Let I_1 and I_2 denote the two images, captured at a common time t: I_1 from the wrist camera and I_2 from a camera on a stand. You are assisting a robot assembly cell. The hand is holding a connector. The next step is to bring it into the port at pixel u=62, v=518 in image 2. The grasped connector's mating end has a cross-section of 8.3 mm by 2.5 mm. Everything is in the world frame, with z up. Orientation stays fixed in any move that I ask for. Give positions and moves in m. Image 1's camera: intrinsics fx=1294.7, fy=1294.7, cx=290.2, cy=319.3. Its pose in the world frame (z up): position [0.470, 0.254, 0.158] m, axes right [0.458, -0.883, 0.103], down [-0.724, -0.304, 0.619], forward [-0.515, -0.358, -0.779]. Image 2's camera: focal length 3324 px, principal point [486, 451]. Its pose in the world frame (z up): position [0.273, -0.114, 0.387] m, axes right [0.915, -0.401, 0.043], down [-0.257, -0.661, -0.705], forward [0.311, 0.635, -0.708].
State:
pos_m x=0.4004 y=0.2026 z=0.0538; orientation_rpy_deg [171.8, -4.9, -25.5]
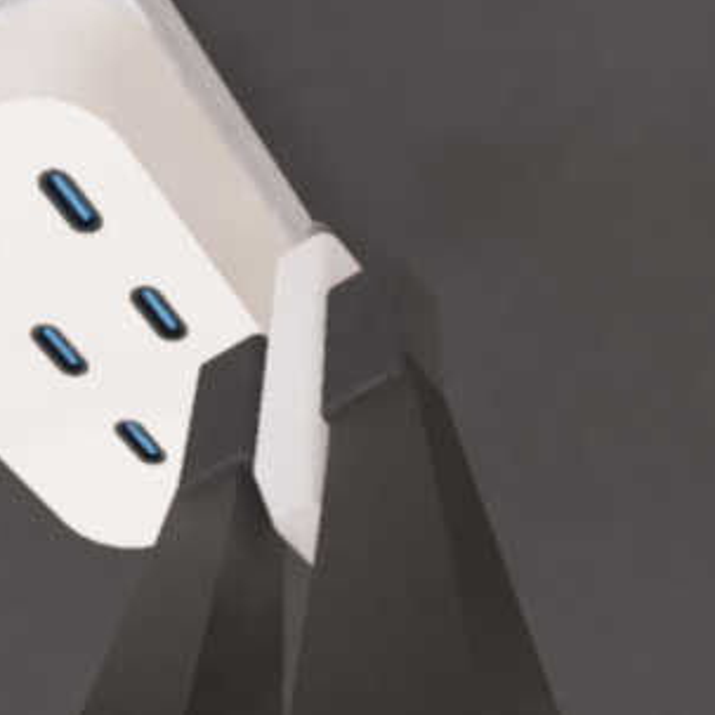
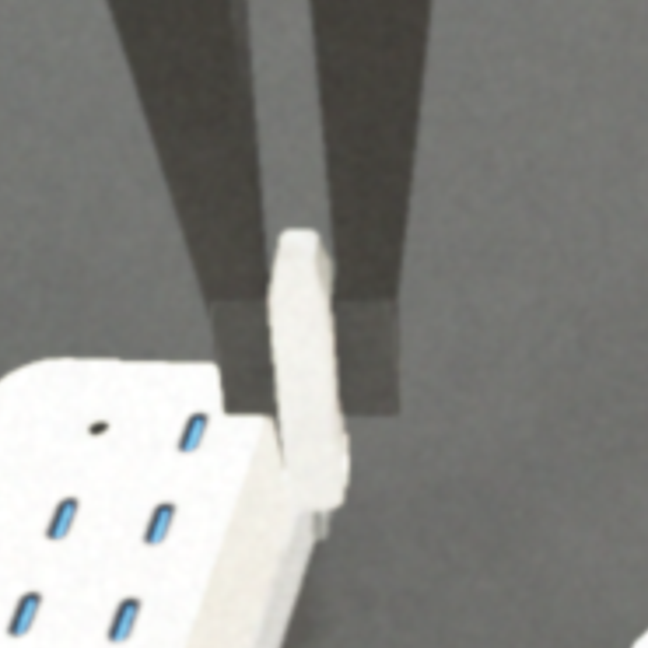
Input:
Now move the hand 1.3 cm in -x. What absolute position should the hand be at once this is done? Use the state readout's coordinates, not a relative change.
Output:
x=0.3874 y=0.2026 z=0.0538
